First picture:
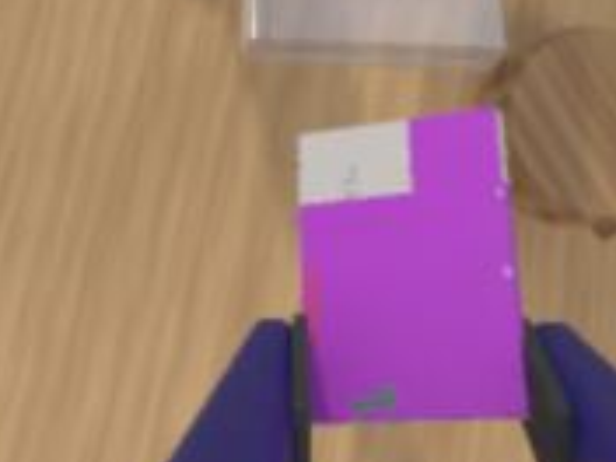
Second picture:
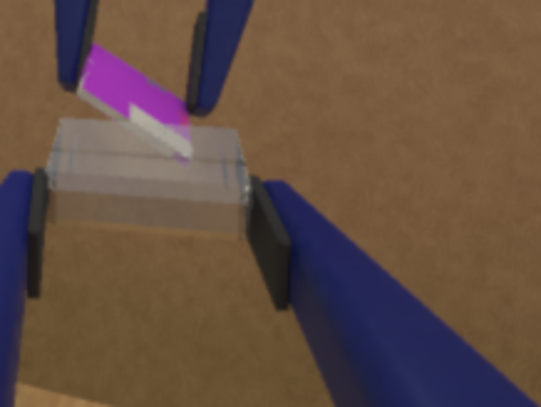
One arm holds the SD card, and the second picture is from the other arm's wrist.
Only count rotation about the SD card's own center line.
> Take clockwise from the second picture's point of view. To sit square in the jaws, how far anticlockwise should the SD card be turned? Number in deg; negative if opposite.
23.8
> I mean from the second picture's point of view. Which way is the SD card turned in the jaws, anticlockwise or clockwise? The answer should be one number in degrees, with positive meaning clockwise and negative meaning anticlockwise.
23.8
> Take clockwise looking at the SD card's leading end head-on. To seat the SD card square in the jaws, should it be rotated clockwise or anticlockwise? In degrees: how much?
Anticlockwise, 23.8°
